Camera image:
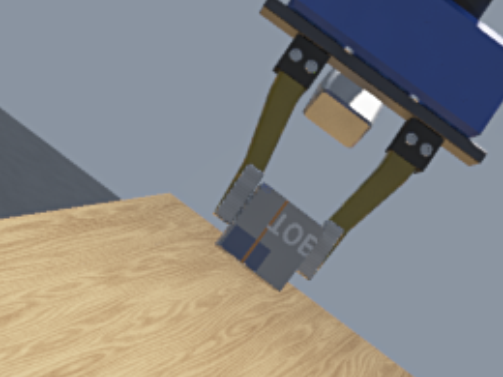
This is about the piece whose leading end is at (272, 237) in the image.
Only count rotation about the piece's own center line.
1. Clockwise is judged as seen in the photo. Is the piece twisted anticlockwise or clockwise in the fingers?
clockwise

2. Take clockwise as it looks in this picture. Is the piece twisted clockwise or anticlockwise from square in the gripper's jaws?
clockwise
